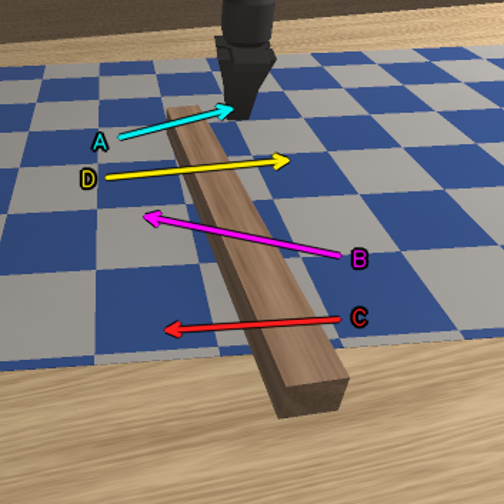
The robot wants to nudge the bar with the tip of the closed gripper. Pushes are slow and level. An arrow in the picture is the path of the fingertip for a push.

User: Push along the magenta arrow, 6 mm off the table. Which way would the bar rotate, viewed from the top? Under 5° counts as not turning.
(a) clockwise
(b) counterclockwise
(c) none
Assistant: a
